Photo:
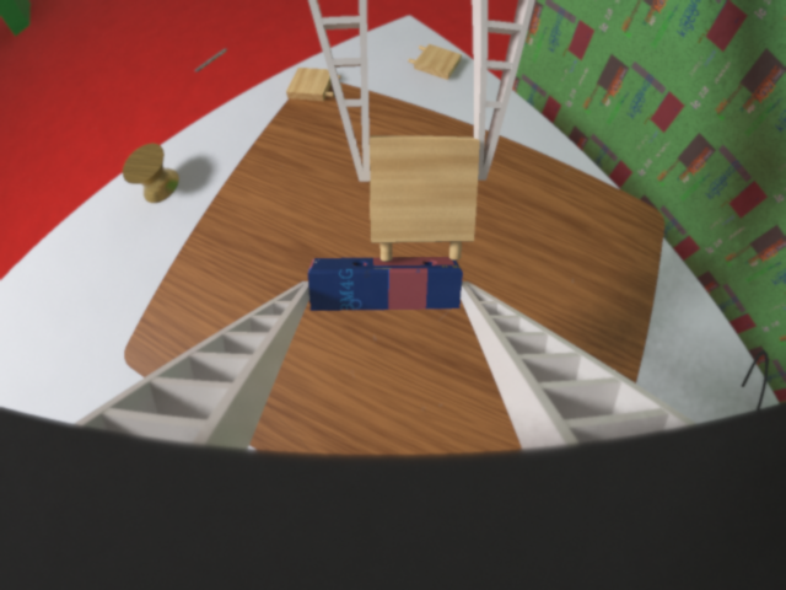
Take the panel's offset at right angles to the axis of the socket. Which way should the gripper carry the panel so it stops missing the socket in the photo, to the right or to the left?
It should carry it to the left.
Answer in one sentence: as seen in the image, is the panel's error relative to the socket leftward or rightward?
Its error is rightward.
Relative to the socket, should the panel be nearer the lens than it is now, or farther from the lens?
Nearer
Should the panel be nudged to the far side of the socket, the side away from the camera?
No
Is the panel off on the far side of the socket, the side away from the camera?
Yes
